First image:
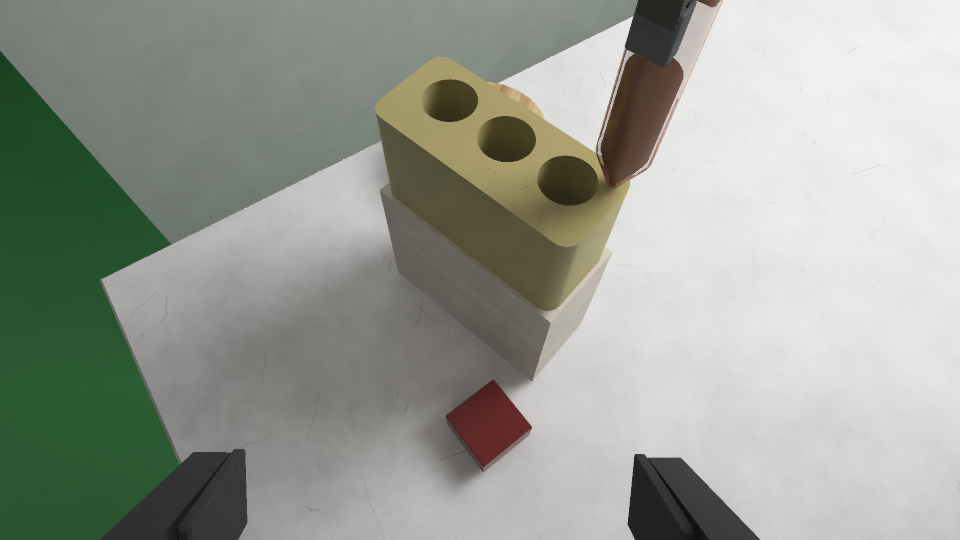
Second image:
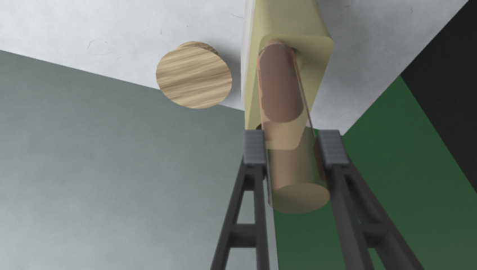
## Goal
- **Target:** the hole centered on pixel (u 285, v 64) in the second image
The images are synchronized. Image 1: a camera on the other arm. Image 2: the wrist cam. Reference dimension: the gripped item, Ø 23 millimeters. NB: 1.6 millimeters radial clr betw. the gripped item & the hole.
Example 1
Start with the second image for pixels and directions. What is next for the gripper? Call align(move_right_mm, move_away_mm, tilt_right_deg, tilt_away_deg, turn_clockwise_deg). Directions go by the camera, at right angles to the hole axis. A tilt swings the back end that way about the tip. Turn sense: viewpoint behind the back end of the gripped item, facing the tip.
align(5.8, 18.6, 0, 0, 0)
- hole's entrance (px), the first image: (567, 180)
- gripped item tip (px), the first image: (613, 183)
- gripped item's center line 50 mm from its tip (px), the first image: (644, 98)
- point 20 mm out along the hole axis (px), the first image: (575, 149)
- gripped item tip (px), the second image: (272, 42)
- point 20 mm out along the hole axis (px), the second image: (289, 82)
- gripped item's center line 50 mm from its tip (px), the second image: (281, 92)
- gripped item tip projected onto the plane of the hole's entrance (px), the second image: (272, 42)
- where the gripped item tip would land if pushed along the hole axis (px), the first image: (613, 183)
